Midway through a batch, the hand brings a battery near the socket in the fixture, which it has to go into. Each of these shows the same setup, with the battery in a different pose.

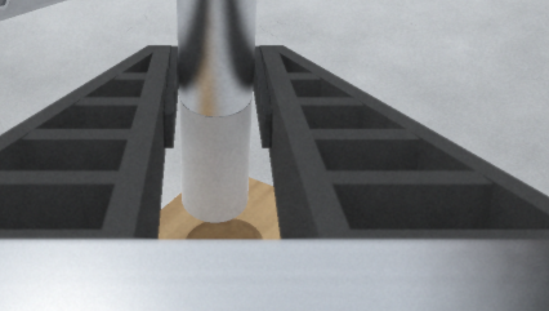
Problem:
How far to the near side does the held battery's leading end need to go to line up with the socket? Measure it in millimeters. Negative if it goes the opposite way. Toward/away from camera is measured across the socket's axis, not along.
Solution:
2.2
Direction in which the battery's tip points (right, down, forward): [0.00, 0.78, 0.62]

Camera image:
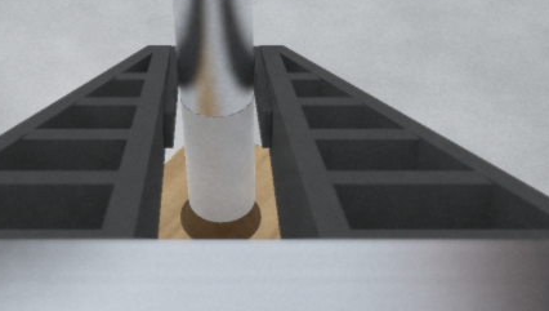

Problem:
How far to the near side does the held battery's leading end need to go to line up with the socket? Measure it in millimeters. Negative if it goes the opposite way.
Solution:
3.0
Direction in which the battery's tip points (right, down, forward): [0.05, 0.78, 0.62]

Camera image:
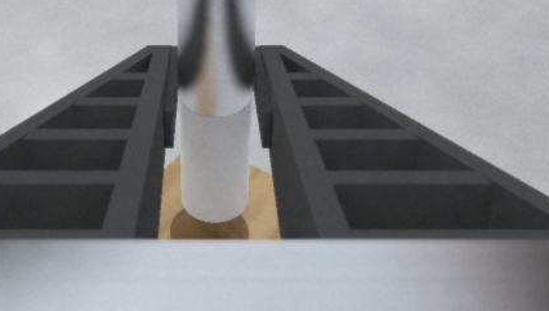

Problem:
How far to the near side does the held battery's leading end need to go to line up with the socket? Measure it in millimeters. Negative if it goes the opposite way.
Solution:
2.5
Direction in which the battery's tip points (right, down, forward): [0.00, 0.78, 0.62]

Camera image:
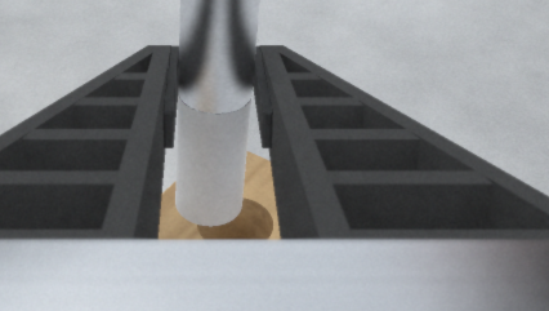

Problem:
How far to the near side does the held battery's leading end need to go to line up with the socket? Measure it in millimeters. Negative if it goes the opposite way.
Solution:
-3.7
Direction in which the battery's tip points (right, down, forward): [-0.04, 0.82, 0.58]

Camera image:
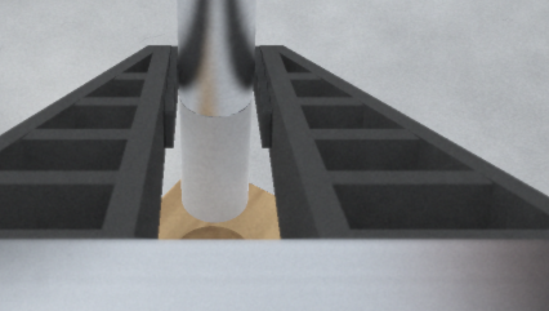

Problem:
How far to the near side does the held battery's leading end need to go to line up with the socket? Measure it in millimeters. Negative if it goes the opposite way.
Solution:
5.4
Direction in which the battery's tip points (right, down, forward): [0.00, 0.78, 0.62]

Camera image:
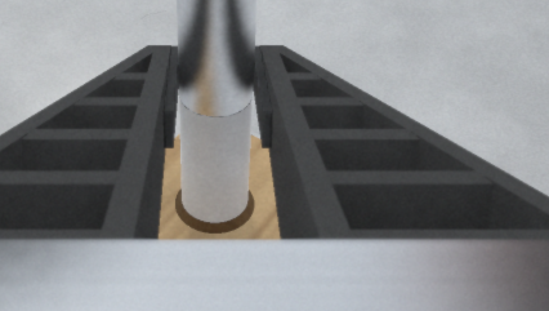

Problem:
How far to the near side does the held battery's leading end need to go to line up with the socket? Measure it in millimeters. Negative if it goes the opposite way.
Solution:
0.0
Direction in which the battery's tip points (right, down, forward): [0.00, 0.78, 0.62]

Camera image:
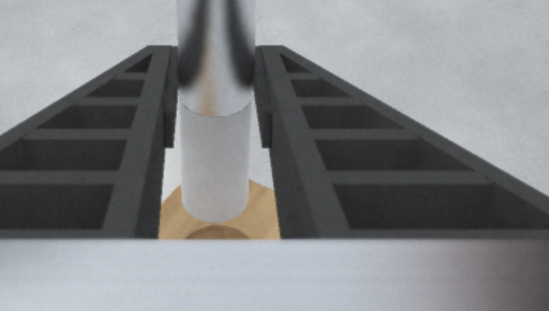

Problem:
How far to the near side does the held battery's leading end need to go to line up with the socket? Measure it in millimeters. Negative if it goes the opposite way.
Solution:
5.0
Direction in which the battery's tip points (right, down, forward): [0.00, 0.78, 0.62]

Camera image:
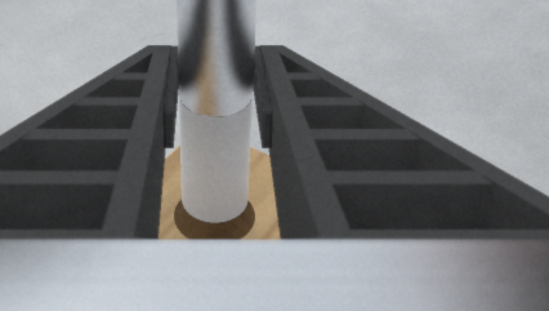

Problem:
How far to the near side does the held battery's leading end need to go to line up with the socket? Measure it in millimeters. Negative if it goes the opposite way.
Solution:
3.2
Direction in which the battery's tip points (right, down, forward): [0.00, 0.78, 0.62]
